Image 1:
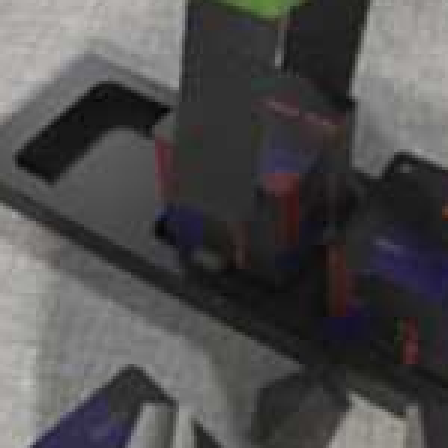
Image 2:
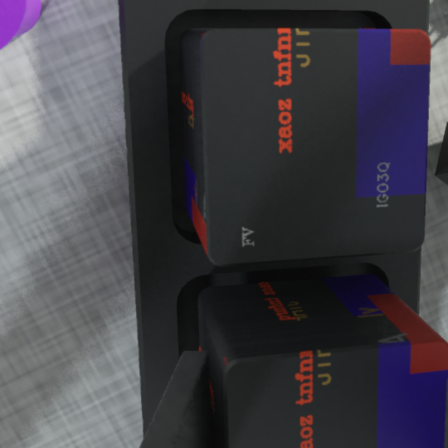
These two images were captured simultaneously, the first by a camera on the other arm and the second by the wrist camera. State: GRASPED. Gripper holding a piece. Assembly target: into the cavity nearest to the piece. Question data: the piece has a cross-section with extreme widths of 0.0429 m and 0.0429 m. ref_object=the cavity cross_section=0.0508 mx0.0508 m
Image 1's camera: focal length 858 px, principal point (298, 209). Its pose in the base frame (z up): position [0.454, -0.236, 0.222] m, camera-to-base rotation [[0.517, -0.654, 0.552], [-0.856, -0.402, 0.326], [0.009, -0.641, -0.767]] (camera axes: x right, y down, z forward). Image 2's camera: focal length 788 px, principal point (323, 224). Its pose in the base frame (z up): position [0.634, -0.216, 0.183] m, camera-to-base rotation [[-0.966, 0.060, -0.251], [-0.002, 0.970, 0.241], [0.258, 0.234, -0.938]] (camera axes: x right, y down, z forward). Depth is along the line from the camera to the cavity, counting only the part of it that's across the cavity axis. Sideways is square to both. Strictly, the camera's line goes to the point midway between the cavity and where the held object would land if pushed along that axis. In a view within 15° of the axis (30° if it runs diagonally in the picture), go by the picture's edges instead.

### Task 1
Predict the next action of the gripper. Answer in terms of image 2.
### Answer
It's lined up and straight, so slide it straight in.
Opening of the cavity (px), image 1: (256, 212)
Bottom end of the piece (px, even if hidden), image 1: (260, 212)
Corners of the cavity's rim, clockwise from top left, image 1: (234, 134), (365, 193), (282, 305), (143, 233)
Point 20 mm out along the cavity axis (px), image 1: (255, 170)
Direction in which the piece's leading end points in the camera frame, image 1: [-0.01, 0.64, 0.77]
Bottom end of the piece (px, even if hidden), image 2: (291, 366)
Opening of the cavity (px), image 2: (287, 370)
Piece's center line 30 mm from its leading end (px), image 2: (324, 426)
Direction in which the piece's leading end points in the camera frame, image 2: [-0.26, -0.23, 0.94]
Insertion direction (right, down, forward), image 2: [-0.26, -0.23, 0.94]
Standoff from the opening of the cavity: 2.2 mm
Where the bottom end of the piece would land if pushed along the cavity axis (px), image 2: (289, 362)
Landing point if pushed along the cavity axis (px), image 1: (260, 216)

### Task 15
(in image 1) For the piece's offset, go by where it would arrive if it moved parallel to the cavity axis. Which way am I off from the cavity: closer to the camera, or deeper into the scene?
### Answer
Closer to the camera.

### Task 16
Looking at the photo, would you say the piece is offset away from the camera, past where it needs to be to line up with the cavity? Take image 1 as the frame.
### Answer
No
